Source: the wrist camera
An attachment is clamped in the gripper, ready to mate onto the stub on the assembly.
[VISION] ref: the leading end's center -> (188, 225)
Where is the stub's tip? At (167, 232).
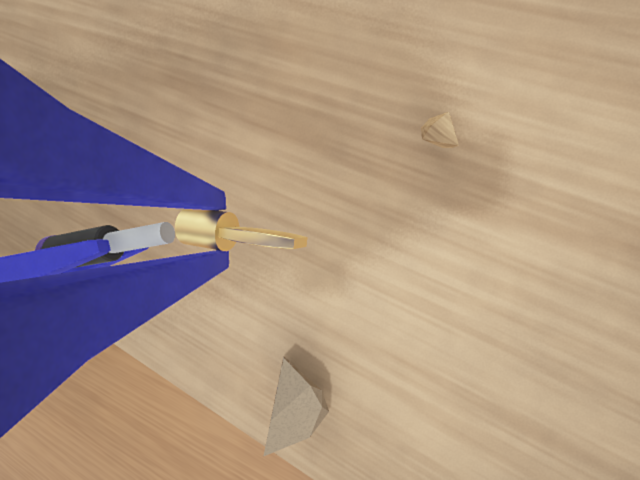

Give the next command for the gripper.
Swing the attachment's tail end 15 degrees toward the top of the picture and 7 degrees away from the viewer, pivoting on its leading end. Shift the attachment 1 mm toward the bottom of the picture and 3 mm away from the viewer. Then push it straight on.

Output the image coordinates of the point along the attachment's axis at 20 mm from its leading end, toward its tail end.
(245, 234)

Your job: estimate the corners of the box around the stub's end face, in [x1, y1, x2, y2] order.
[159, 221, 175, 243]

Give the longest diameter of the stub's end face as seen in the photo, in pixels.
22

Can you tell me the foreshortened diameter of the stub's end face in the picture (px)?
15

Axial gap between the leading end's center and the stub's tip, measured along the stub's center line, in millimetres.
10 mm

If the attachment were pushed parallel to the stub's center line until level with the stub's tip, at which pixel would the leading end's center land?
(159, 231)
